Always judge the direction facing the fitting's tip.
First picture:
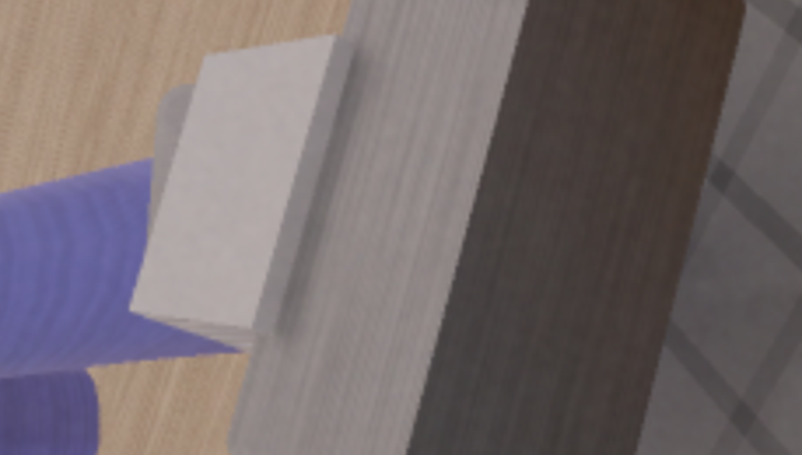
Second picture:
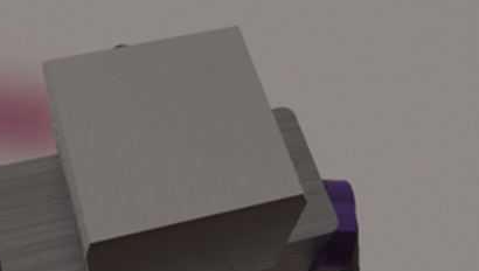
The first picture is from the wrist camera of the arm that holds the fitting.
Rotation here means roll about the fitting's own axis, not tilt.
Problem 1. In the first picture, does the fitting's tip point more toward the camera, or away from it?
away
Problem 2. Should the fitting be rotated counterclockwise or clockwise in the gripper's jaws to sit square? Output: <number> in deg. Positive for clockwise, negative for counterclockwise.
16.7
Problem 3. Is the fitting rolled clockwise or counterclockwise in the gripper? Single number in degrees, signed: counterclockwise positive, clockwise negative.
16.7
